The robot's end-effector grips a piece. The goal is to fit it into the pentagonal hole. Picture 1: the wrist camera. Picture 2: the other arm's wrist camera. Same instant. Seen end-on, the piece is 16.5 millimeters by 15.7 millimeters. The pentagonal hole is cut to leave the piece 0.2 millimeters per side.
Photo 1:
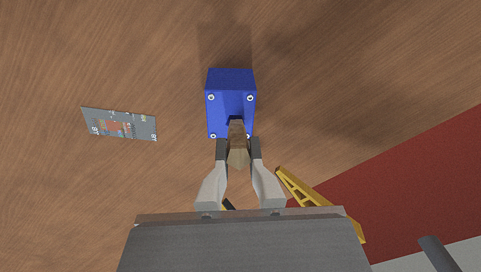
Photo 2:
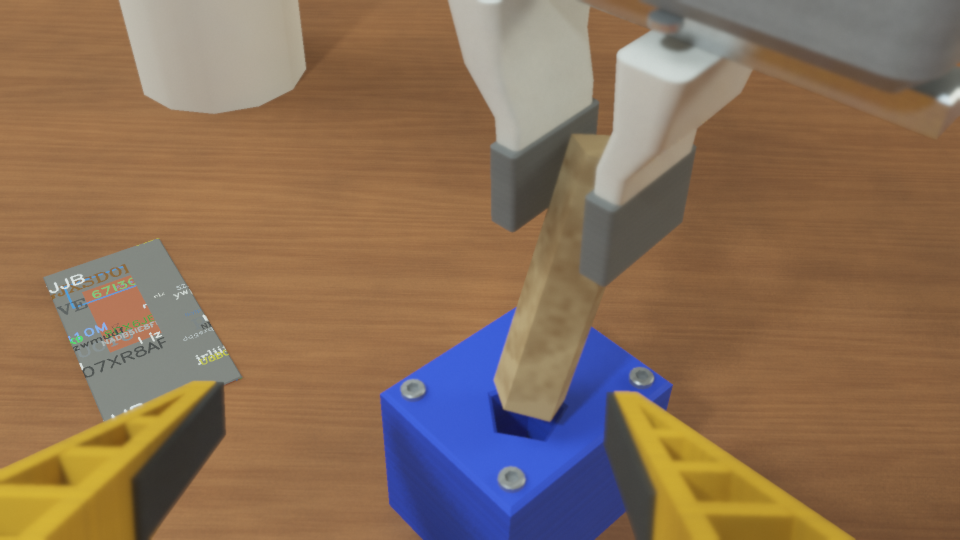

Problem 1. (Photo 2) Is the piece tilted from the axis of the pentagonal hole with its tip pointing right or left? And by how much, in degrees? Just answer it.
left, 11°
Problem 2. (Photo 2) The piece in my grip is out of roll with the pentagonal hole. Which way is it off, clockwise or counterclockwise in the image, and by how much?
Counterclockwise, by 4°.
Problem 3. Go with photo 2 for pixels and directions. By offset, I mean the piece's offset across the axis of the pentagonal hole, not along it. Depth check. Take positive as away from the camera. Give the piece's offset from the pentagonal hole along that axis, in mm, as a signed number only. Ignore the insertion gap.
-1
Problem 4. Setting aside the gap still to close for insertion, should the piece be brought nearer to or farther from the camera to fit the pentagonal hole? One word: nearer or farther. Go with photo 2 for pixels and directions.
farther
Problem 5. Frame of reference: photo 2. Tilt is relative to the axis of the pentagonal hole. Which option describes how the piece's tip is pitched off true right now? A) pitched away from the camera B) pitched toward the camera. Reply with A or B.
B
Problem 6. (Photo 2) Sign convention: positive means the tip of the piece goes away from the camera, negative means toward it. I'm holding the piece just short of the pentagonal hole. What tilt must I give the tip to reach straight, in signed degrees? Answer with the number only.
14
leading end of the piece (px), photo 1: (236, 126)
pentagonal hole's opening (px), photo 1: (235, 122)
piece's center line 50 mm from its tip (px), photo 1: (238, 151)
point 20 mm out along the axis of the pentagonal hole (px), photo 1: (235, 136)
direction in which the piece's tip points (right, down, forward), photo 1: [-0.04, -0.38, 0.92]
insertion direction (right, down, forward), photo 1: [-0.04, -0.65, 0.76]
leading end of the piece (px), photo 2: (528, 396)
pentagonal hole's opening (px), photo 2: (525, 409)
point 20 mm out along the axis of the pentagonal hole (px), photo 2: (531, 348)
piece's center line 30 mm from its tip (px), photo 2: (568, 281)
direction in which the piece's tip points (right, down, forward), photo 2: [-0.24, 0.85, 0.46]
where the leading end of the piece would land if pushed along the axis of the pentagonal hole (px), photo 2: (527, 413)
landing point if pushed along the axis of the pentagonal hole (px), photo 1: (236, 122)
